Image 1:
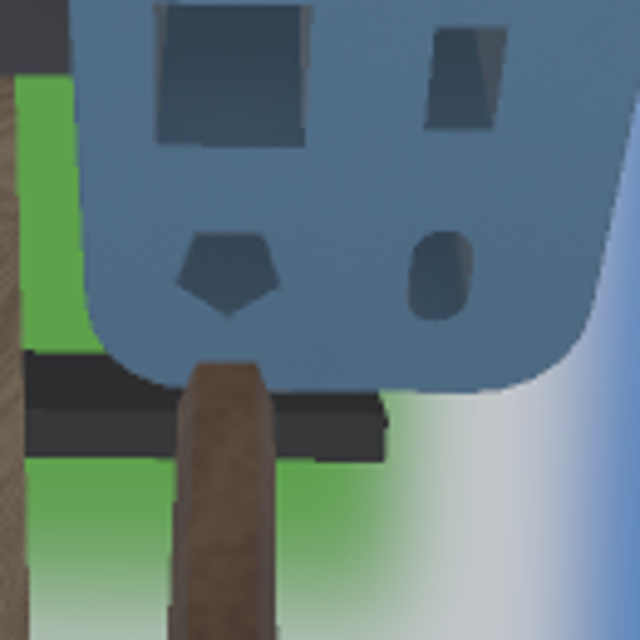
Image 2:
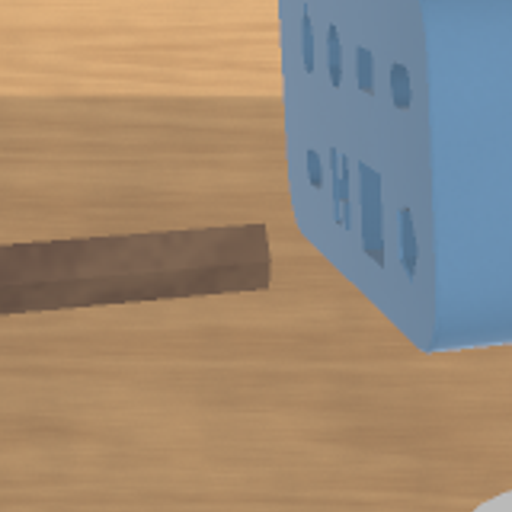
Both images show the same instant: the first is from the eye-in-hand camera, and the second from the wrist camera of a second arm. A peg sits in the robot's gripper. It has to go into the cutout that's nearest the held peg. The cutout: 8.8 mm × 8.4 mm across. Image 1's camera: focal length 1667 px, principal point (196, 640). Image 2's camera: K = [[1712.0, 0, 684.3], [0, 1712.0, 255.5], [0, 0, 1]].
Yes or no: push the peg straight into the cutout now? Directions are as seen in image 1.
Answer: Yes. It's lined up and straight, so push it straight in.
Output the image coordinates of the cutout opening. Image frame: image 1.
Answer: (228, 274)
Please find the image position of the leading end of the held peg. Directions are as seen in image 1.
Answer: (226, 394)
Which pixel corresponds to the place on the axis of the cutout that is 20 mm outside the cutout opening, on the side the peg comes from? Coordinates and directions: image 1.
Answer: (225, 426)
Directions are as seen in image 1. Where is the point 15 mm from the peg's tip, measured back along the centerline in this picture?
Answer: (223, 526)
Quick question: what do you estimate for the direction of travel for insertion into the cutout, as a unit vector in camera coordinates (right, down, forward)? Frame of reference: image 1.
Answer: [0.02, -0.73, 0.68]
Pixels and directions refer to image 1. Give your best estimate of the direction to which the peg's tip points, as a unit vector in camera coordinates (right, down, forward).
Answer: [0.02, -0.73, 0.68]
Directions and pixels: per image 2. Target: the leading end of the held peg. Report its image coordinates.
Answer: (265, 254)
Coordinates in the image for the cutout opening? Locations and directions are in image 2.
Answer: (406, 241)
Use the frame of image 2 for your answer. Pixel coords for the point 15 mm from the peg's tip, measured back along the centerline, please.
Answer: (125, 266)
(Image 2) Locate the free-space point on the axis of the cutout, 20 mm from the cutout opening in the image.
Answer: (230, 257)
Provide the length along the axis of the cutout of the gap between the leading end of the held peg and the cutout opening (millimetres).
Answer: 16 mm
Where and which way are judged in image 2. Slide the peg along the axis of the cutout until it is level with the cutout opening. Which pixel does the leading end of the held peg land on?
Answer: (406, 241)
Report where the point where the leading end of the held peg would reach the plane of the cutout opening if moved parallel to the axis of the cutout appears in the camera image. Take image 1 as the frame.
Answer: (228, 274)
